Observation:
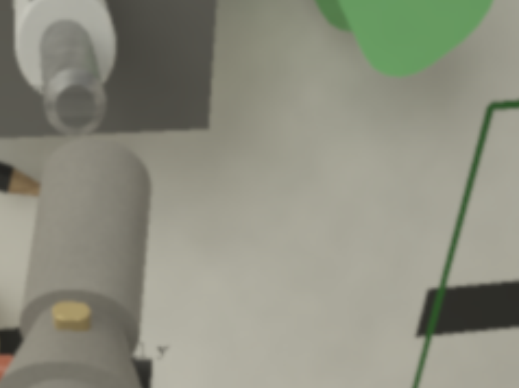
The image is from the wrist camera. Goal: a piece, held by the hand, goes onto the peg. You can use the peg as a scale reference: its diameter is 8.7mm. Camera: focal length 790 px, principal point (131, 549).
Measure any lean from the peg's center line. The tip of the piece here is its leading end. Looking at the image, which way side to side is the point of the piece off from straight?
Right
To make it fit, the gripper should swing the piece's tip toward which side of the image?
Left
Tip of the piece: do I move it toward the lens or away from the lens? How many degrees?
Away from the lens, 17°
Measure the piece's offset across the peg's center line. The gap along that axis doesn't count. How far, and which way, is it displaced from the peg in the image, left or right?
1.0 mm right
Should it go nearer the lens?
Yes
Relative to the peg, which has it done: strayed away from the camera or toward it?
away
